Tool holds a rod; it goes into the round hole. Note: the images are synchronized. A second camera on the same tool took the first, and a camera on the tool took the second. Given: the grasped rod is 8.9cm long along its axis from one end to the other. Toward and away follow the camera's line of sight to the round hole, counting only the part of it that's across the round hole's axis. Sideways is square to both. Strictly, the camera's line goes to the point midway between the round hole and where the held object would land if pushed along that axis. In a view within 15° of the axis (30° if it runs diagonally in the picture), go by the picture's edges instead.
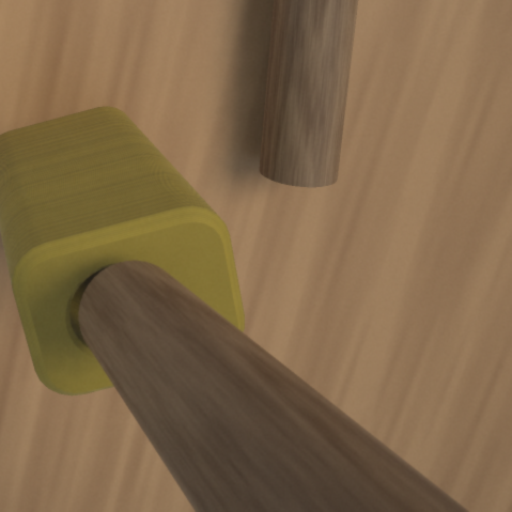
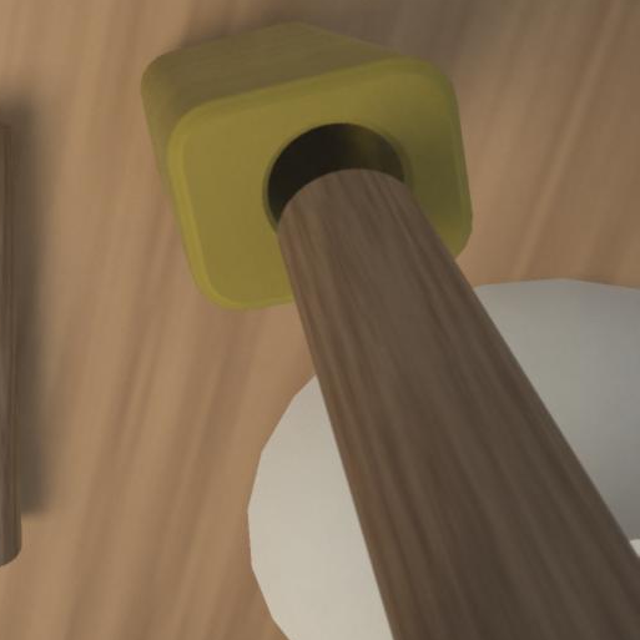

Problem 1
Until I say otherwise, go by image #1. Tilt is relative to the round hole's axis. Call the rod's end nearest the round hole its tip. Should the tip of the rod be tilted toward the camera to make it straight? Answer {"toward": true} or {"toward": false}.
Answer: {"toward": true}
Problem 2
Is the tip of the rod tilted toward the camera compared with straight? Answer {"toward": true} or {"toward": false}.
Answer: {"toward": false}
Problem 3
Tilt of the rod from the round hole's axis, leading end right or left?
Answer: Left
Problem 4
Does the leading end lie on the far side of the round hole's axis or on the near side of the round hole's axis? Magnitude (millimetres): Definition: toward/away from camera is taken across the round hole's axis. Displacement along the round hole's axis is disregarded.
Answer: 3.1 mm to the near side
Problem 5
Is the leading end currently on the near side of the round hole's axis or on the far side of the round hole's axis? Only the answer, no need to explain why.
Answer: Near side
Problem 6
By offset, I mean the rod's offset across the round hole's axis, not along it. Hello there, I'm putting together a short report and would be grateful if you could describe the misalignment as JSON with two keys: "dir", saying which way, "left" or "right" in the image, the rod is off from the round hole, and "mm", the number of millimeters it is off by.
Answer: {"dir": "right", "mm": 1.3}
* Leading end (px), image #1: (132, 314)
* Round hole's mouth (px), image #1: (122, 313)
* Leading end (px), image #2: (349, 230)
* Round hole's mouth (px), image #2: (337, 189)
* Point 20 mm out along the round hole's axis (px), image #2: (394, 243)
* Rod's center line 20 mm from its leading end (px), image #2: (396, 338)
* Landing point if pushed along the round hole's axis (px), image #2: (335, 216)
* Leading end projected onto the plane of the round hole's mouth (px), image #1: (122, 294)
